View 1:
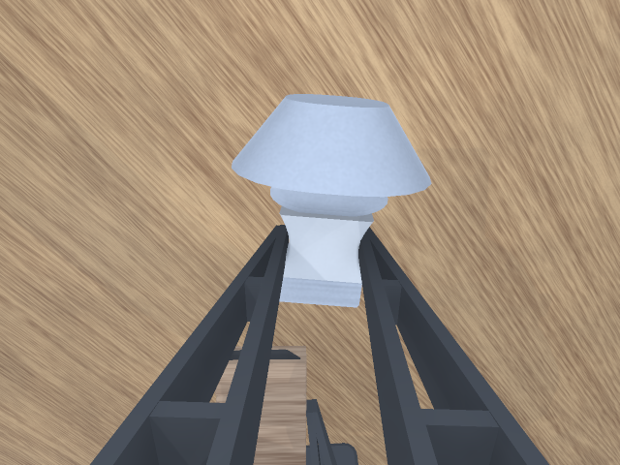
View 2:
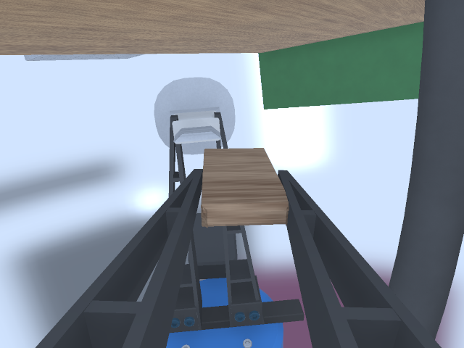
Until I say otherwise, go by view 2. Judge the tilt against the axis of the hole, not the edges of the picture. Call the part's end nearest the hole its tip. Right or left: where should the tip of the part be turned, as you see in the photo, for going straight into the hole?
left
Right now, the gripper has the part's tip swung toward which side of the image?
Right
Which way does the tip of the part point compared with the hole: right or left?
Right
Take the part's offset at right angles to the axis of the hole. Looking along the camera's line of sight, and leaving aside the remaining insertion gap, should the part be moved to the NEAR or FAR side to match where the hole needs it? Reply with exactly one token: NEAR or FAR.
FAR
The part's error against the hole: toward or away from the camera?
Toward
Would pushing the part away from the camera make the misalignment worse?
No
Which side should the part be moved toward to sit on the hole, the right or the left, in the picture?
right
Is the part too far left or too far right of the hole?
left
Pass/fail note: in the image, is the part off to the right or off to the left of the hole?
Off to the left
